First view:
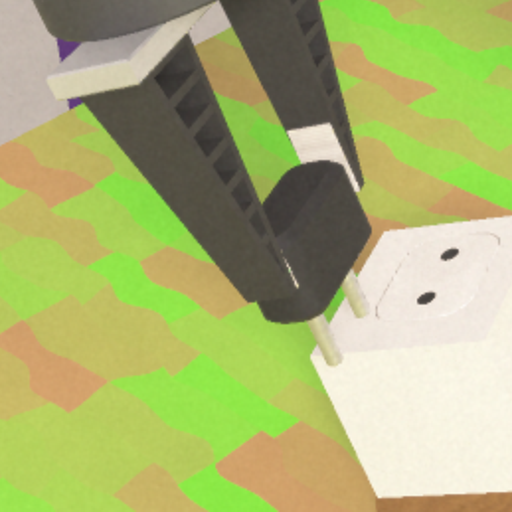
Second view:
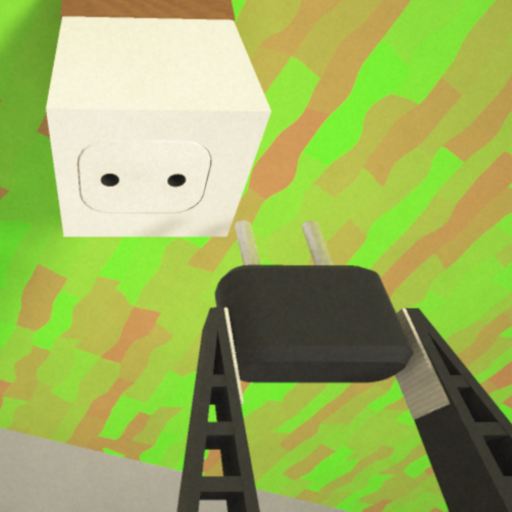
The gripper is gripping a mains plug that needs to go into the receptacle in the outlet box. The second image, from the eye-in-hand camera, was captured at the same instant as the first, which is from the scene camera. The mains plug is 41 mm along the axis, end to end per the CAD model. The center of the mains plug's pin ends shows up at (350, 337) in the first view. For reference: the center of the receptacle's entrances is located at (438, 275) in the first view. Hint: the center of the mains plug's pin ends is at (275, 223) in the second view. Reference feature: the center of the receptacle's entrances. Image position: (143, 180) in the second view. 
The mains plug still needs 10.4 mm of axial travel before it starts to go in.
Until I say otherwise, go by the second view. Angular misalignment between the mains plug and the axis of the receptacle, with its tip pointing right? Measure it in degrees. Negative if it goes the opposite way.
+2

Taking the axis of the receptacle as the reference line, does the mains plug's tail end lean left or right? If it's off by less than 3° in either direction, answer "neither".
neither

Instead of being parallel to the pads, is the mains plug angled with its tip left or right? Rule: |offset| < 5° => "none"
none

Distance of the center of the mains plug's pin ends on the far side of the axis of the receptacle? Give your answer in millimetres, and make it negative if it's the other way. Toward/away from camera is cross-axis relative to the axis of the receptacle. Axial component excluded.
+17.8

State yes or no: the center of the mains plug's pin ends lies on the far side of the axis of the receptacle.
Yes

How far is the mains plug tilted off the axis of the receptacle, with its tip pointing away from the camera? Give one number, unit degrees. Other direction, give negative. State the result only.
-1

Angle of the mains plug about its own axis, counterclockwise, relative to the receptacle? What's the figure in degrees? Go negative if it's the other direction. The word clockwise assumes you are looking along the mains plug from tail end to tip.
+1
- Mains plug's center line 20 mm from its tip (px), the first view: (319, 272)
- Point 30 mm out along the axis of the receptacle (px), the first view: (398, 183)
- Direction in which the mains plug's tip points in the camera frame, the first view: [0.34, 0.87, 0.35]
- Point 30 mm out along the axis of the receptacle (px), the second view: (149, 270)
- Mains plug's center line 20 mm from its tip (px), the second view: (294, 286)
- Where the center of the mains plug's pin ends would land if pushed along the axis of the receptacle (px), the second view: (266, 196)
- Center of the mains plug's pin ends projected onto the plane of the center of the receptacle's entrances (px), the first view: (365, 370)

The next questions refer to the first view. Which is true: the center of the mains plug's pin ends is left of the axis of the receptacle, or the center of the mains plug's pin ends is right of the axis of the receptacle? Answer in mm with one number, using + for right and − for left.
-26.9

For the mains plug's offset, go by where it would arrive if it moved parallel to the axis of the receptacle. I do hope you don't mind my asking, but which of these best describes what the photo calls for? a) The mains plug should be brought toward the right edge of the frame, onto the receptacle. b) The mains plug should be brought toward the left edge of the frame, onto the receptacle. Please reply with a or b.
a
